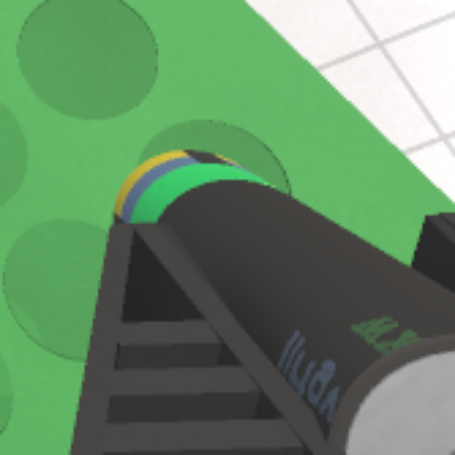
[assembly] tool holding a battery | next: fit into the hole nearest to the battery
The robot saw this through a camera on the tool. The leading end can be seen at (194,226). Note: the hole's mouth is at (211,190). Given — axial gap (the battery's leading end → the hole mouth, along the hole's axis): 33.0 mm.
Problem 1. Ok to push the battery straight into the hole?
No. Tilt the battery's tail end 8.6° left and 9.7° up in the image, pivoting on its leading end. Shift the battery 5.1 mm right and 1.9 mm up in the image. Then push it straight in.
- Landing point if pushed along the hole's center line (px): (166,205)
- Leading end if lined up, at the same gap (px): (253,206)
